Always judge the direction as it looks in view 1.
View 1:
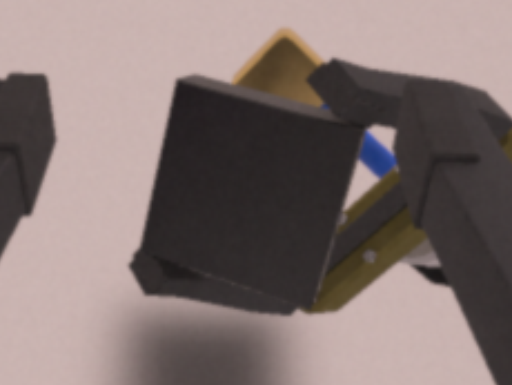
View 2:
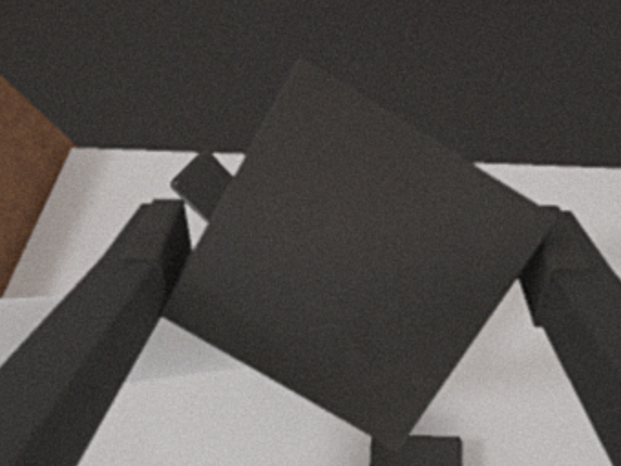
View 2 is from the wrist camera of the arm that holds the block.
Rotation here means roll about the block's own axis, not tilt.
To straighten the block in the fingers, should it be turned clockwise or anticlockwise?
clockwise
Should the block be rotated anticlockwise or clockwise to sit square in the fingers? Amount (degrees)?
clockwise, 30°
